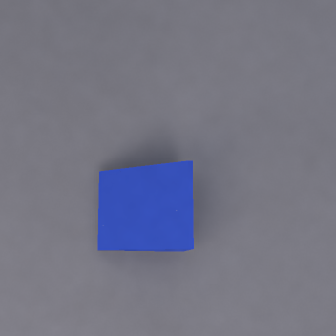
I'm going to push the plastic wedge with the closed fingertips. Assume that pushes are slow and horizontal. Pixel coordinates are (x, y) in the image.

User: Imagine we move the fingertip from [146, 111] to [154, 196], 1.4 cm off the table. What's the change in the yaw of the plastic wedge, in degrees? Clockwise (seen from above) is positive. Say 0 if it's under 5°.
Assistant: 0

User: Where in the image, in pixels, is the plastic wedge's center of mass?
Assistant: [153, 209]
